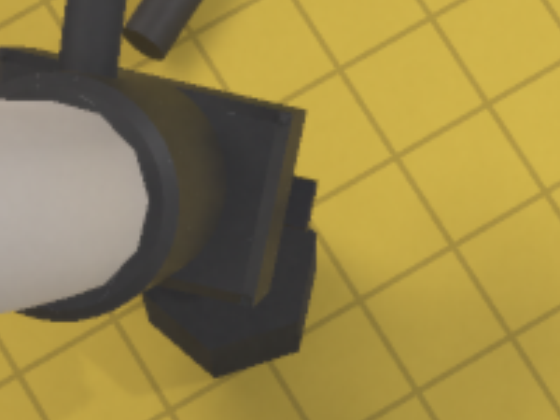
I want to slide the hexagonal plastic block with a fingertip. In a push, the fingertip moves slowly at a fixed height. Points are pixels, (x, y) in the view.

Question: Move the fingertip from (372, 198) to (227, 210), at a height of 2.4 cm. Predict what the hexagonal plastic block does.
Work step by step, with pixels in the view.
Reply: In the view, it goes mostly left.
The center of mass is at (230, 278). Projected to the push's height, it's at (229, 270).
The push's line passes above the center of mass.
Pushing left, above the center of mass, turns it counterclockwise.
Answer: It slides, and turns counterclockwise by about 35° (seen from above).
